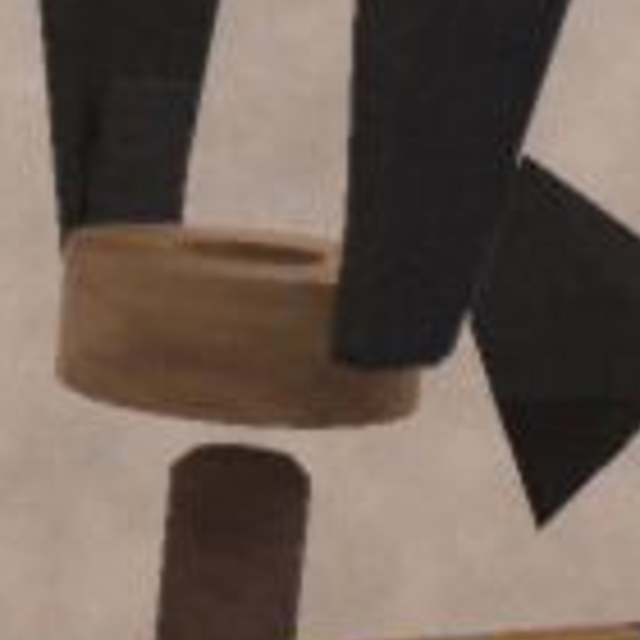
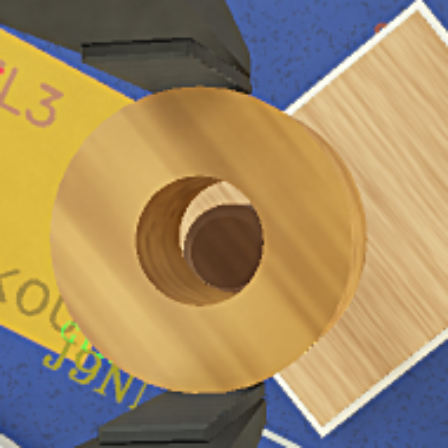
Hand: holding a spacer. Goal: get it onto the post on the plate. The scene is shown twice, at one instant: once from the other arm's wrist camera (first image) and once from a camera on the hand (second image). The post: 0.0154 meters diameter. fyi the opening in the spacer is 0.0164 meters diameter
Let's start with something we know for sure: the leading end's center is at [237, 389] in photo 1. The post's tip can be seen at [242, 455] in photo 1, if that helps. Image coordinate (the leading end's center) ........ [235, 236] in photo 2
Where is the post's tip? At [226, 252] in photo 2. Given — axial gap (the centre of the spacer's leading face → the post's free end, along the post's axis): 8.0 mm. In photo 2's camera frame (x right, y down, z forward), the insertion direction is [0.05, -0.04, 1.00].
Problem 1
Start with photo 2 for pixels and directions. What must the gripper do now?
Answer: Move the spacer 2.2 mm toward the bottom of the picture and 4.2 mm away from the viewer. Then slide it straight on.
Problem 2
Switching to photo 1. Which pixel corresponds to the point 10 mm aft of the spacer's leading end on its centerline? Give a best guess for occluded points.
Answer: [246, 296]
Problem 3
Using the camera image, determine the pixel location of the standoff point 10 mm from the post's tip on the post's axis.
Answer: [251, 364]
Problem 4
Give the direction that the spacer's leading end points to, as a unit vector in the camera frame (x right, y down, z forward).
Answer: [-0.10, 0.98, 0.15]
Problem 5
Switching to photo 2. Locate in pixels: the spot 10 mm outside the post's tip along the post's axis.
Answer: [204, 256]
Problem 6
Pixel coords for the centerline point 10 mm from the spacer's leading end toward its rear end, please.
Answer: [212, 239]
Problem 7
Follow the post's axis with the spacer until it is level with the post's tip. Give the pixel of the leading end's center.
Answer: [251, 234]
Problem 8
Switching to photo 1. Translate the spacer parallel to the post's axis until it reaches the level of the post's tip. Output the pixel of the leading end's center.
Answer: [230, 463]
